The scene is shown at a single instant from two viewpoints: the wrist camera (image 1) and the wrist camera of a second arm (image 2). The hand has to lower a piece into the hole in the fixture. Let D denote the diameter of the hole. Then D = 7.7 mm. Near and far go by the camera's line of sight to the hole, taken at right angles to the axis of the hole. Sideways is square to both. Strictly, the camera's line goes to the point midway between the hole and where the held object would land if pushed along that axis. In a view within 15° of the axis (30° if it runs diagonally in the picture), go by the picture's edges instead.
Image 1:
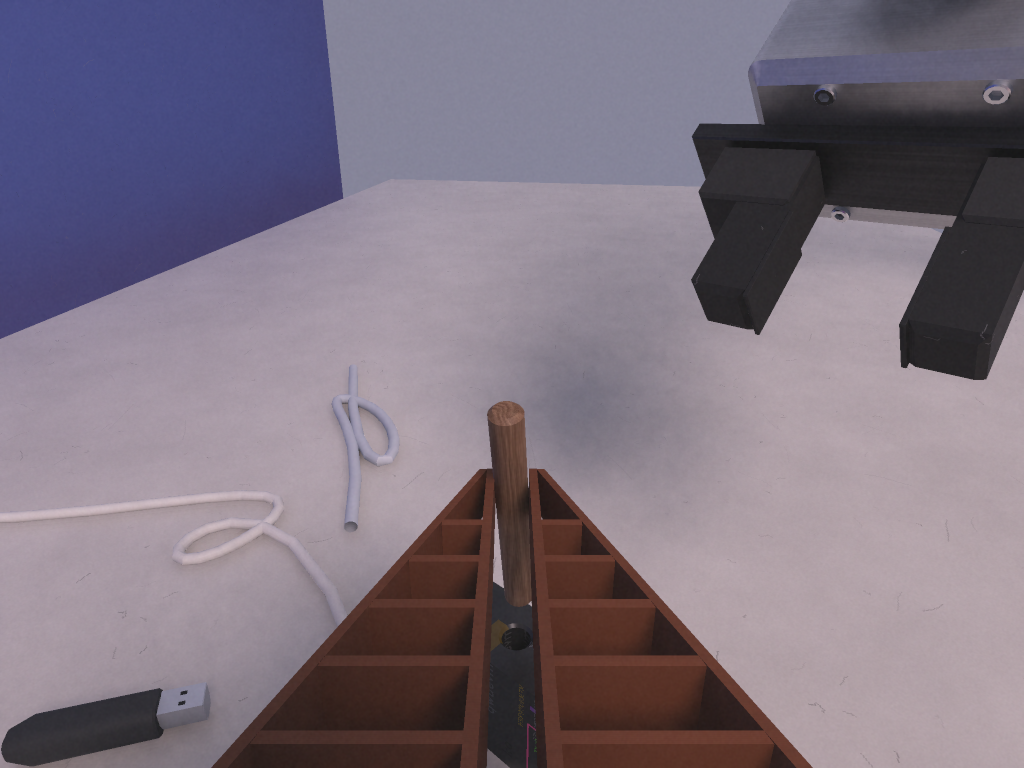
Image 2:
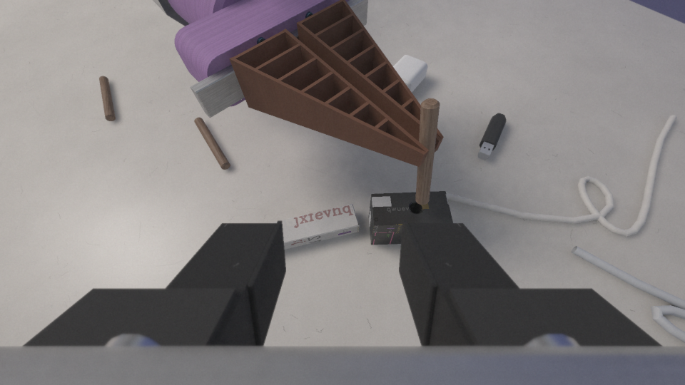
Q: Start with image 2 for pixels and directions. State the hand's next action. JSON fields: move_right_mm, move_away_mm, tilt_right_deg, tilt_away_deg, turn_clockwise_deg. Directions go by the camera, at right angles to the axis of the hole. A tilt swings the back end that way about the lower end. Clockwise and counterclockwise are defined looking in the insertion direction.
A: {"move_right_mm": -1.5, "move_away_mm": 1.3, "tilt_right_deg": 12, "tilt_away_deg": -7, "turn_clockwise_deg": 0}

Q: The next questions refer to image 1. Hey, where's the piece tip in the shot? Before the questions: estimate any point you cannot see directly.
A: (519, 596)

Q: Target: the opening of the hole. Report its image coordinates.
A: (516, 636)

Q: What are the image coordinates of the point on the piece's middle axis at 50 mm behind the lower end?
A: (509, 457)

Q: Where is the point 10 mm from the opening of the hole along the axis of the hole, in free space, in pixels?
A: (516, 607)

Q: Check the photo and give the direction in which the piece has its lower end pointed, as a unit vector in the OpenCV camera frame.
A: [0.05, 0.78, 0.62]

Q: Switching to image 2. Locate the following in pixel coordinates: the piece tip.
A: (422, 200)

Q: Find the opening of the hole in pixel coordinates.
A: (416, 207)

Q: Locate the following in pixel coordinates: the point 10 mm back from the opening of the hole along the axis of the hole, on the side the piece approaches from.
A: (419, 199)

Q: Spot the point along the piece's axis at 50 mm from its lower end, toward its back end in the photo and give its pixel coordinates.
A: (428, 128)

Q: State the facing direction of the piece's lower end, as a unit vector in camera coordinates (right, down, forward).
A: [0.15, 0.66, 0.74]

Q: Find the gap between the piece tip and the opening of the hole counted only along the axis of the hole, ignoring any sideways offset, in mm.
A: 12.0 mm

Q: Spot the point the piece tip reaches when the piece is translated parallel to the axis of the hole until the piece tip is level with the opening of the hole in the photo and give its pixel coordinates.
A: (417, 210)

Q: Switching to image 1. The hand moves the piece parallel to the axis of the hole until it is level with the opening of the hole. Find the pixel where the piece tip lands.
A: (519, 631)
